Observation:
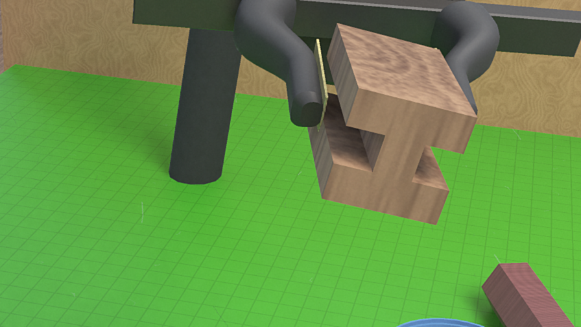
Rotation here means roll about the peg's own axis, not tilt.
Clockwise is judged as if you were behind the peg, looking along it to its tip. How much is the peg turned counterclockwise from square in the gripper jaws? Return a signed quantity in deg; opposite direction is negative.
9

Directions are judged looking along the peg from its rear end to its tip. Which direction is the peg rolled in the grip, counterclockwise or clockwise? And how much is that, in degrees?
Counterclockwise, 9 deg

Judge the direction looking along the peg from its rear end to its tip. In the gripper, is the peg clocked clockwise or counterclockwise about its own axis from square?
Counterclockwise
